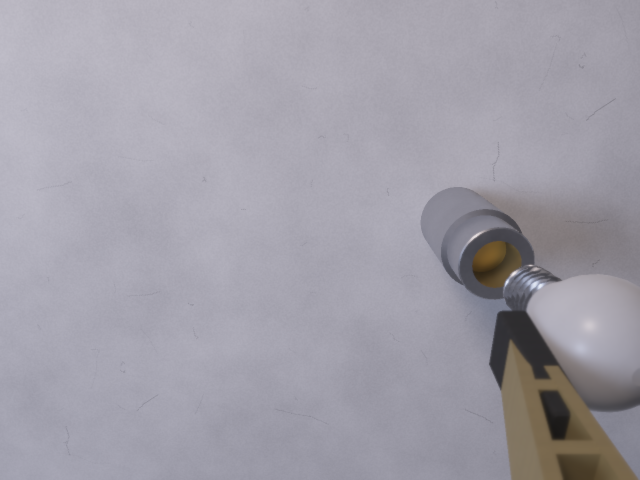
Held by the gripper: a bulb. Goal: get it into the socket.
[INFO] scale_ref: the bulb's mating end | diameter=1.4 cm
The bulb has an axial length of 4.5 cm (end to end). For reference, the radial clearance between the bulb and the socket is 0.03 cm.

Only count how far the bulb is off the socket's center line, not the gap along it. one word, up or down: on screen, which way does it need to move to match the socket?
up
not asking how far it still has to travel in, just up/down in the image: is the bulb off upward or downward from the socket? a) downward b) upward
a
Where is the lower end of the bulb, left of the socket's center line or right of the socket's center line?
Right
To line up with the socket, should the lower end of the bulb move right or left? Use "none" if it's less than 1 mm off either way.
Left
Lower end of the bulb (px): (526, 288)
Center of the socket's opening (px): (496, 264)
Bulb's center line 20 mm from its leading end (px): (568, 319)
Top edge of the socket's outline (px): (499, 241)
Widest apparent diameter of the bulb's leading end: 51 px
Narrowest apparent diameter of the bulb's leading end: 43 px
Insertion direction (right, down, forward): [0.00, -0.28, 0.96]
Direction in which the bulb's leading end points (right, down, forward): [-0.12, -0.28, 0.95]
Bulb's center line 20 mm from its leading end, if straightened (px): (557, 319)
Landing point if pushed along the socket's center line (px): (506, 267)
